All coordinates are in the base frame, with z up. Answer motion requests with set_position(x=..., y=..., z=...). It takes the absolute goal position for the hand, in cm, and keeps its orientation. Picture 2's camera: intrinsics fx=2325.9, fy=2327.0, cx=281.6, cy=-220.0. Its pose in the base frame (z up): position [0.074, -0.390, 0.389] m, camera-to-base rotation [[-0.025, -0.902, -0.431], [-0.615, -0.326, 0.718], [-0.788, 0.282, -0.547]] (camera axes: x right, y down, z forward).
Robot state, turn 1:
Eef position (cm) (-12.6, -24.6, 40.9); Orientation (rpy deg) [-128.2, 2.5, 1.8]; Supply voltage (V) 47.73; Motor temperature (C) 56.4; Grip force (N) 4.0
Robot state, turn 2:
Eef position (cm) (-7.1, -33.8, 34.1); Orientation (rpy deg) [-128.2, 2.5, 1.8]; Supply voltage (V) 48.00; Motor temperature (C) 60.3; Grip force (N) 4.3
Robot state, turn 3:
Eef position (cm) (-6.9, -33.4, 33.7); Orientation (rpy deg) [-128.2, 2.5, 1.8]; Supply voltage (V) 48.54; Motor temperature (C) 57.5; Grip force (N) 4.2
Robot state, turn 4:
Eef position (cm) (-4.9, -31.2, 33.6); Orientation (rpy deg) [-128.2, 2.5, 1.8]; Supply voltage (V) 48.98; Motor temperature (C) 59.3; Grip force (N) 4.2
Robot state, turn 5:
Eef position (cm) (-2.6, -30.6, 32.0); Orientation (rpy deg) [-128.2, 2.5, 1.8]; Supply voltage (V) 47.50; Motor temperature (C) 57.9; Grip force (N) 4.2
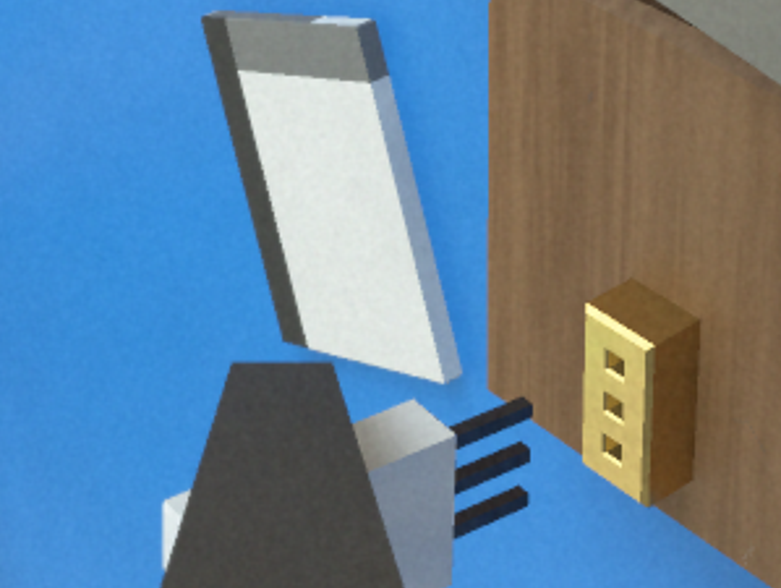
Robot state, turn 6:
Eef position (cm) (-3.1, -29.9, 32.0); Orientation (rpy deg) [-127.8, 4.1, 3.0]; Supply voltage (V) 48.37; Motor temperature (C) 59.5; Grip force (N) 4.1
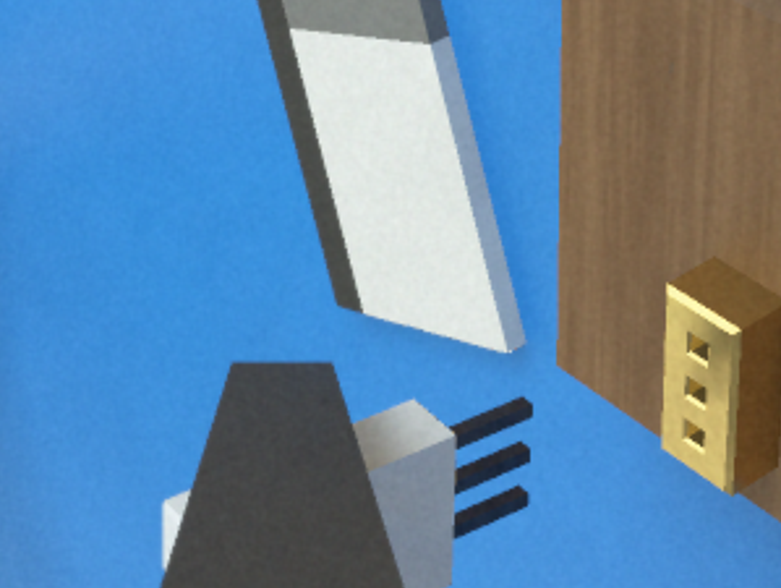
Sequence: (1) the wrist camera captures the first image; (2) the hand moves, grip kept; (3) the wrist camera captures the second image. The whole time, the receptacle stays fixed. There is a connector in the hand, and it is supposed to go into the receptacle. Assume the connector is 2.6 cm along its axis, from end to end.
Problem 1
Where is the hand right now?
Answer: (-3.1, -29.9, 32.0)
